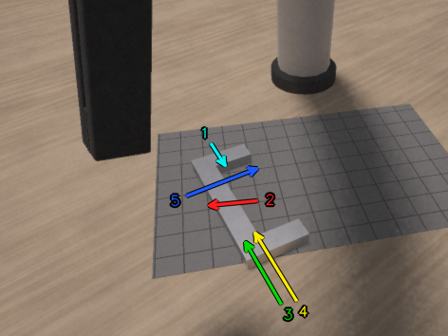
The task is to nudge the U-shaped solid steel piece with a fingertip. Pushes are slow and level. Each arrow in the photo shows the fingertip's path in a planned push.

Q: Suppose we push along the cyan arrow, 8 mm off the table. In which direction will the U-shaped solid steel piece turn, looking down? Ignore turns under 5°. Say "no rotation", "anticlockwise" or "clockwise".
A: no rotation
